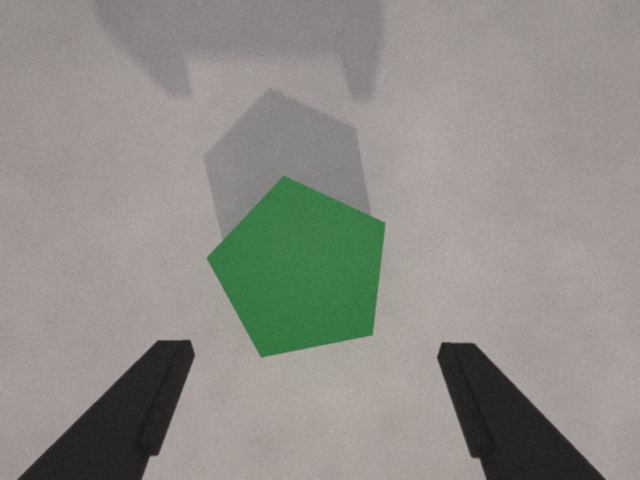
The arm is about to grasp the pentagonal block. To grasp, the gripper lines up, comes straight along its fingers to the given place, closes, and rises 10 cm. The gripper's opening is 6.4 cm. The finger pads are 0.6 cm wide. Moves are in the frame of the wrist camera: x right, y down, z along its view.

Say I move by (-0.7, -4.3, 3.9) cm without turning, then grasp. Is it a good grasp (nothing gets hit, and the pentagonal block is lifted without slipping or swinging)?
No.
